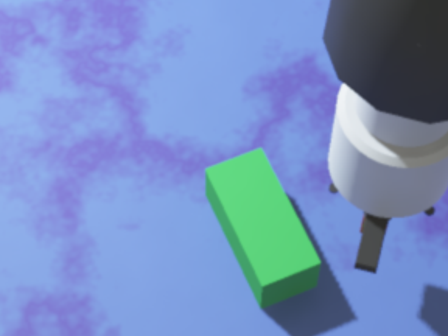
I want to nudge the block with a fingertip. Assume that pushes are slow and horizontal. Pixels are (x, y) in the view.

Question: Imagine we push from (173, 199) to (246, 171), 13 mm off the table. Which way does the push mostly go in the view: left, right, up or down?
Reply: right

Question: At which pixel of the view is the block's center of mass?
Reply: (260, 227)

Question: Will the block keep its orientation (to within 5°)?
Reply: No
